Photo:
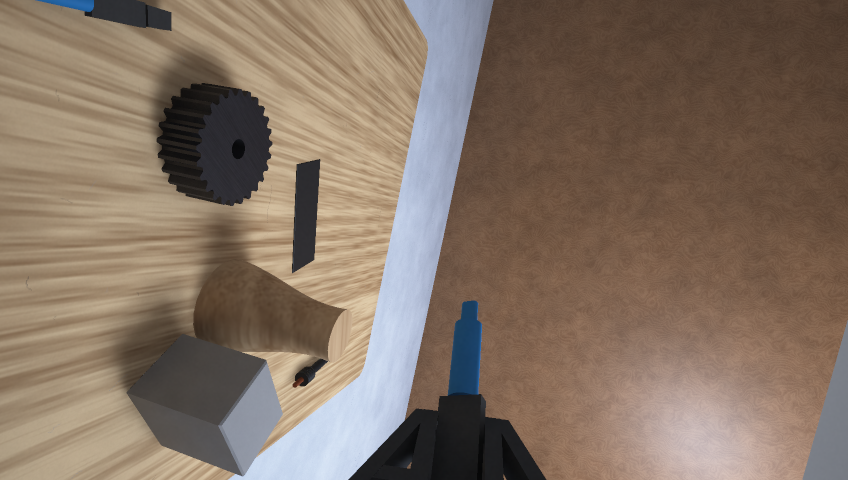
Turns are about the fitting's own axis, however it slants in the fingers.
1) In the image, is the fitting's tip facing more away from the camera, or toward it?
away
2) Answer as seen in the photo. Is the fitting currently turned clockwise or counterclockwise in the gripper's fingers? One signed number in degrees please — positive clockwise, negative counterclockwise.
-21
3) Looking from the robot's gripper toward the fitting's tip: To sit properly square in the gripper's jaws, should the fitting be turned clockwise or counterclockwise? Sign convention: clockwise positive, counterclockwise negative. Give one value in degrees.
21
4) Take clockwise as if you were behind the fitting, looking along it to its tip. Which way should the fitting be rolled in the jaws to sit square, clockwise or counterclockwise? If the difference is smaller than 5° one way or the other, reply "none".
clockwise
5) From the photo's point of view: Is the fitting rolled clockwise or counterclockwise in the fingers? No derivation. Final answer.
counterclockwise
